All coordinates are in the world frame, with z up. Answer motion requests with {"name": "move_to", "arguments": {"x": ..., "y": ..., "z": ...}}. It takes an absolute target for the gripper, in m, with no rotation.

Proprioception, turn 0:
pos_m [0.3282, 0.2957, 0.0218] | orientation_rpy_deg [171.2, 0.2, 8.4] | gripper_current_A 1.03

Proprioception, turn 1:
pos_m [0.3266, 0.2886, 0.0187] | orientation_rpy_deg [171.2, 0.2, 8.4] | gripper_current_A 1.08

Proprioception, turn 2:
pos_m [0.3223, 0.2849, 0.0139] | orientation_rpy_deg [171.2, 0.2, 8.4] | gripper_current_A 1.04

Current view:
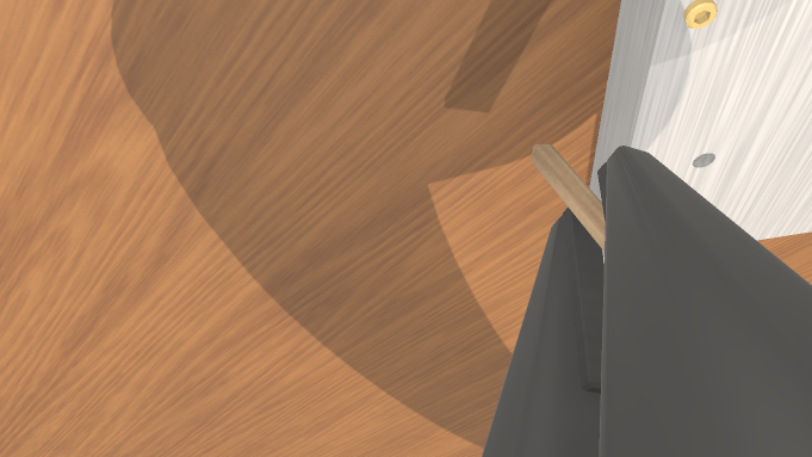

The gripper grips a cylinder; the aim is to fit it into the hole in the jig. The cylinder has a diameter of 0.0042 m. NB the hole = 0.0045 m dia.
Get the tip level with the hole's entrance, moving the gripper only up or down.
{"name": "move_to", "arguments": {"x": 0.3223, "y": 0.2849, "z": 0.0077}}
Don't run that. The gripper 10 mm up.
{"name": "move_to", "arguments": {"x": 0.3223, "y": 0.2849, "z": 0.0239}}
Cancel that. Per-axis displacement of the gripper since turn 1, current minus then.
[-0.0043, -0.0037, -0.0048]
